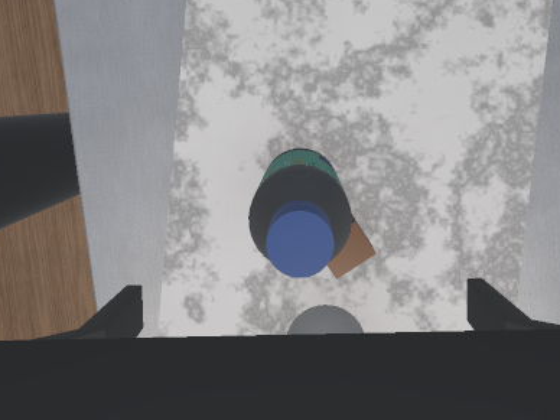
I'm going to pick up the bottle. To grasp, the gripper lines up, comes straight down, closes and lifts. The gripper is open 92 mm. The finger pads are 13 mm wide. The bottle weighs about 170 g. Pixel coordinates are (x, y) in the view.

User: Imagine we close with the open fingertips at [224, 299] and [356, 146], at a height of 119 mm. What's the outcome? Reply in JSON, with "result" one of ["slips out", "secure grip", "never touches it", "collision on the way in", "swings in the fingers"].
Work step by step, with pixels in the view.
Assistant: Way in: clear.
The fingers overlap it by 22 mm from their tips.
Width at the pads: 27 mm
Once gripped, the pads press on it head-on.
Weight: about 170 g
Center of mass: [300, 203], 6 mm horizontally from the middle of where it's gripped
The pads can hold that.
Answer: {"result": "secure grip"}
